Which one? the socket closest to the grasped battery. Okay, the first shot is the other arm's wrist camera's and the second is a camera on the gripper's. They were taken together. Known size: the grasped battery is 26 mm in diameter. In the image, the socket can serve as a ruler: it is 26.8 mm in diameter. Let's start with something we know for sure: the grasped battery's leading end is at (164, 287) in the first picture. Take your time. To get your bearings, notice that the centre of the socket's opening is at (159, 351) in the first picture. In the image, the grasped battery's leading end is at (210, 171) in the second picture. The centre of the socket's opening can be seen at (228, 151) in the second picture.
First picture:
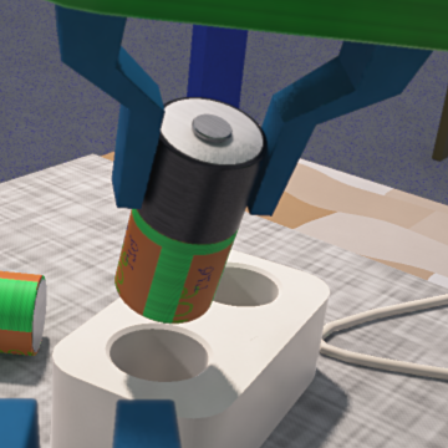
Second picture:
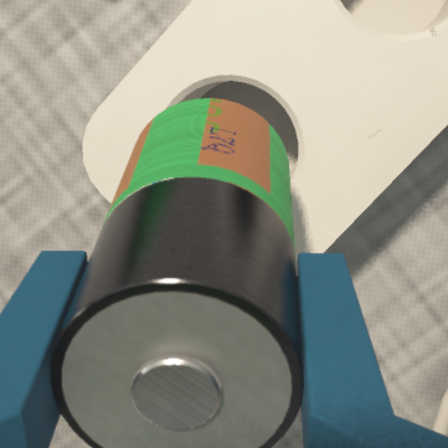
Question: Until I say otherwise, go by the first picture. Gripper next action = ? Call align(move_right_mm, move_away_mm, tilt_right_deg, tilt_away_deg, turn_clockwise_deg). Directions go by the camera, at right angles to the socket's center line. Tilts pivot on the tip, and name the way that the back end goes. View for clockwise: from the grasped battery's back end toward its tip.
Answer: align(0.2, 1.2, -8, 17, 0)
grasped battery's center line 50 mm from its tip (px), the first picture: (211, 130)
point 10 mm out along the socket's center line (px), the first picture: (162, 318)
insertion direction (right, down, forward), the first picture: [-0.08, 0.88, 0.46]
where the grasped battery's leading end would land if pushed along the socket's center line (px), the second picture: (225, 156)
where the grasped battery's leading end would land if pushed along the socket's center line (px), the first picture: (158, 353)

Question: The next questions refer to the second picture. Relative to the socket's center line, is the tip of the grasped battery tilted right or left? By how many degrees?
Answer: left, 4°

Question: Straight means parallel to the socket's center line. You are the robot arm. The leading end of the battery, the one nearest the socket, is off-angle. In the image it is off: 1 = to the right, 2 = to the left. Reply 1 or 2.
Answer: 2
